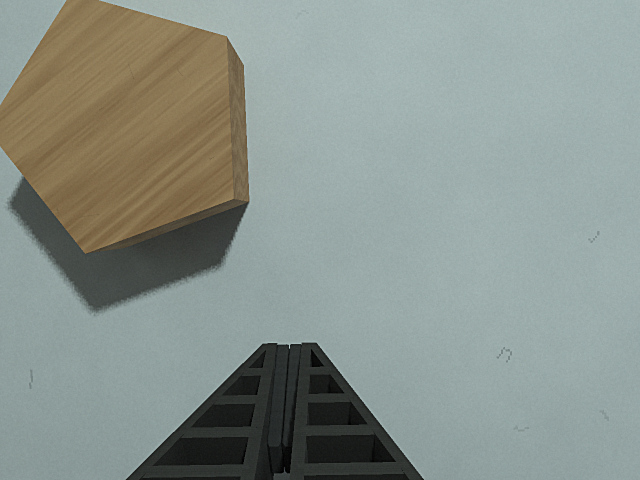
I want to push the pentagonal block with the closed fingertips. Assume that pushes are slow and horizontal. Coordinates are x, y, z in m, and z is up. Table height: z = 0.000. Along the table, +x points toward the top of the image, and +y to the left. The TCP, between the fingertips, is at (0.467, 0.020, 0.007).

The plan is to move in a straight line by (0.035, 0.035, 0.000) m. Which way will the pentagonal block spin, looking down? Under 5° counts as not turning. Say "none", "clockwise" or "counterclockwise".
clockwise
